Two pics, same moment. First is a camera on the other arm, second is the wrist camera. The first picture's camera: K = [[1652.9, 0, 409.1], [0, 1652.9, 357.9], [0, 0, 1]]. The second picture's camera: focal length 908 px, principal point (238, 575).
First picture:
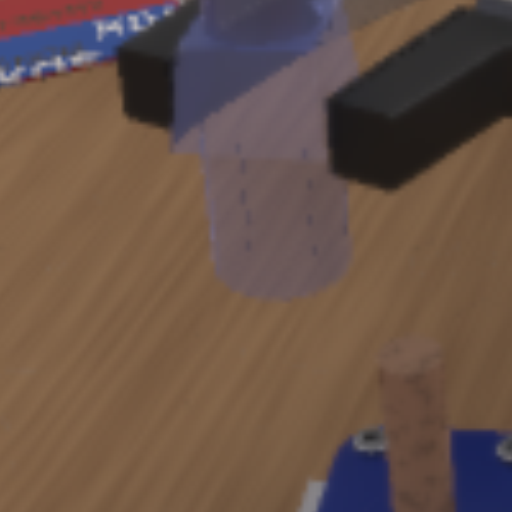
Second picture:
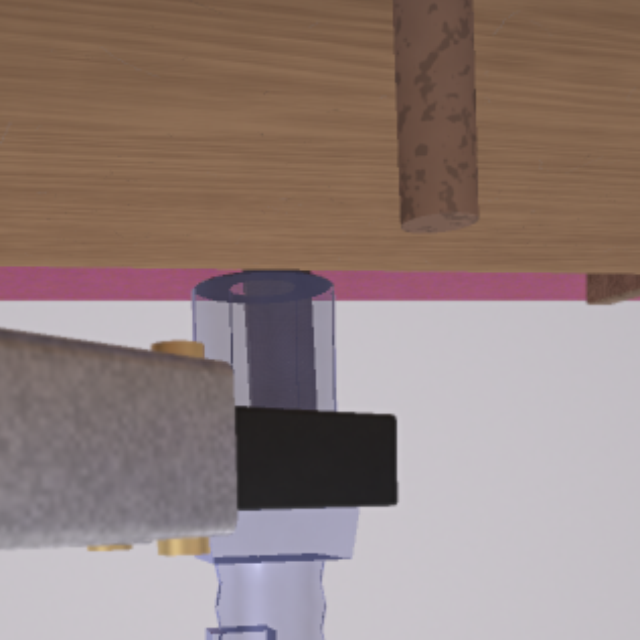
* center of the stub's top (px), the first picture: (410, 355)
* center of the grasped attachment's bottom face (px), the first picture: (283, 263)
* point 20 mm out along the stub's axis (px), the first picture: (398, 224)
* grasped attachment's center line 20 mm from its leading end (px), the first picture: (271, 133)
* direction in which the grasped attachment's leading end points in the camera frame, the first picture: [0.03, 0.82, 0.57]
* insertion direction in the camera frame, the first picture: [0.07, 0.80, 0.59]
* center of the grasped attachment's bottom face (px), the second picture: (262, 288)
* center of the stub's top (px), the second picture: (439, 223)
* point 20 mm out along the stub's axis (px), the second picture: (445, 402)
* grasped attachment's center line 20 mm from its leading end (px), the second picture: (266, 440)
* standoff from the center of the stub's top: 3 mm
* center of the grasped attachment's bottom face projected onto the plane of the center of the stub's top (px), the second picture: (261, 267)
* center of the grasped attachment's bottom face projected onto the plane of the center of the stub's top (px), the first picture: (285, 279)

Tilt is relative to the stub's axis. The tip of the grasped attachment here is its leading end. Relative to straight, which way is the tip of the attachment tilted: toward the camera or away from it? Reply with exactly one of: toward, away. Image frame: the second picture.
away

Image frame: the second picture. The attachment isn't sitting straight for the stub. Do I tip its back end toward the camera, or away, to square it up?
Away

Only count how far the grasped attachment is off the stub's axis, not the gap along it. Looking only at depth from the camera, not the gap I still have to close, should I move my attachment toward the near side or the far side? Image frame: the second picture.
Toward the near side.

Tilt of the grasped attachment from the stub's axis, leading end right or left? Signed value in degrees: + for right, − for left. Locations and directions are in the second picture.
1

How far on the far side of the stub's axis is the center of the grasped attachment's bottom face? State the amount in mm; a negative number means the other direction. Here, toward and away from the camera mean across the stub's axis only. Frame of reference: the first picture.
21

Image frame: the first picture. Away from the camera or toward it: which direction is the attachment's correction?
Toward the camera.

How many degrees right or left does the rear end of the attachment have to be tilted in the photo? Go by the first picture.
2° left.

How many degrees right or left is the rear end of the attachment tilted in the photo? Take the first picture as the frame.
2° right.
